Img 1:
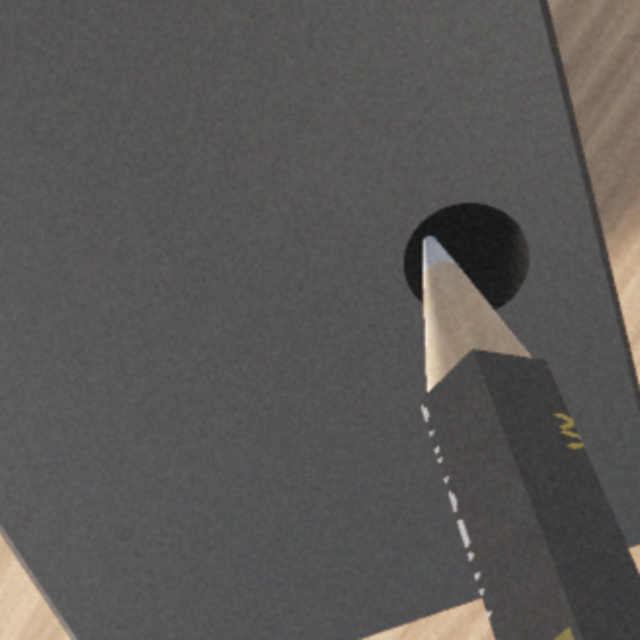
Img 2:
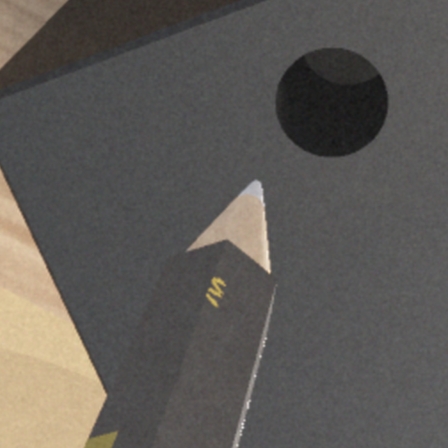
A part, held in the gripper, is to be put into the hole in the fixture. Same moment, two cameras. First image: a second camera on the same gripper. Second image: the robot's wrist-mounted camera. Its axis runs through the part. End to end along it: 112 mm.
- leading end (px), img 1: (429, 242)
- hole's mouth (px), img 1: (467, 262)
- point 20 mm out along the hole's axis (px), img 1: (520, 392)
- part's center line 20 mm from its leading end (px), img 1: (483, 384)
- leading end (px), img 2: (256, 185)
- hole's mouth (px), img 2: (331, 103)
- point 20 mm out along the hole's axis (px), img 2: (311, 181)
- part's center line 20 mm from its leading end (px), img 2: (223, 279)
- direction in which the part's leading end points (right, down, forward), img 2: [0.19, -0.49, 0.85]
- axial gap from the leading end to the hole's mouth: 8.5 mm
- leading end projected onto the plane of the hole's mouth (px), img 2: (267, 153)
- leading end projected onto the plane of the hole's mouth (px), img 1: (410, 191)
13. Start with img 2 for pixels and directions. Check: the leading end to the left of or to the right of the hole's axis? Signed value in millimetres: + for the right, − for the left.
-4.4
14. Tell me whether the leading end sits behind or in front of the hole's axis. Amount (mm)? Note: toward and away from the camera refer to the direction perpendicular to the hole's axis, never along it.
6.4 mm behind
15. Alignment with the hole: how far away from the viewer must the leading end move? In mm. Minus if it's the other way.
-6.4
